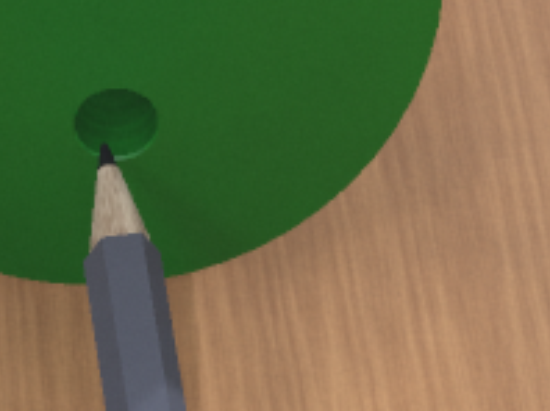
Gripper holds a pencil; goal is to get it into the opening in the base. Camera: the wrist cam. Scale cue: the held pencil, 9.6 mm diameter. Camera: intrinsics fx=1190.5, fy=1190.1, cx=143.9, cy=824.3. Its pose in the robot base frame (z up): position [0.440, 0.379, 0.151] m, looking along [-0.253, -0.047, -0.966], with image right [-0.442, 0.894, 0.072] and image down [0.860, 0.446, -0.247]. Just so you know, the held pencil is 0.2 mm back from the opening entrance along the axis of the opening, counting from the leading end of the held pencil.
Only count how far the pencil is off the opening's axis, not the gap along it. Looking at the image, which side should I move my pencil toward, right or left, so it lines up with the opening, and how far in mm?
Right, 1.6 mm
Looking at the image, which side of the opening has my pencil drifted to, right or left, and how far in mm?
Left, 1.6 mm
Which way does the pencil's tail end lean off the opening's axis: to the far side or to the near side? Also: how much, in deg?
5° to the far side
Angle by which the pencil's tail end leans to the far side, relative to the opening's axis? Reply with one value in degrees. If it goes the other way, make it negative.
+5
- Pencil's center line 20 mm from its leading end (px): x=126, y=289
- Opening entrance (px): x=116, y=125
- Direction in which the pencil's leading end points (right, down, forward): [-0.14, -0.98, 0.17]
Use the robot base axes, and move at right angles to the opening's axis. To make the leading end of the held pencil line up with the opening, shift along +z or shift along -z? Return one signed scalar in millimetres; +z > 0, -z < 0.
+2.9
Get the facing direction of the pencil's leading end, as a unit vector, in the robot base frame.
[-0.82, -0.57, 0.07]
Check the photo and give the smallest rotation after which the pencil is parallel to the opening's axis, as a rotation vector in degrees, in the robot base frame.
[2, -4, -6]
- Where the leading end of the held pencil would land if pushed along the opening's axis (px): x=104, y=144
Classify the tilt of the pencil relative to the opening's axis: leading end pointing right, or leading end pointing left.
Left
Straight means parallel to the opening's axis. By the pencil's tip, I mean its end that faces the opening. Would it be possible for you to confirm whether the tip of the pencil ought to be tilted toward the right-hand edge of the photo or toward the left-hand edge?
It ought to be tilted toward the right-hand edge.
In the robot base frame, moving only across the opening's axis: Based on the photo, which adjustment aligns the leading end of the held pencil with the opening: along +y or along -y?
+y
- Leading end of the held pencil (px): x=104, y=145
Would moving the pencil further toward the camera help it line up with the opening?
Yes
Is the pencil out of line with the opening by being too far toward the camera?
No
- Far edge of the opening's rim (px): x=117, y=158
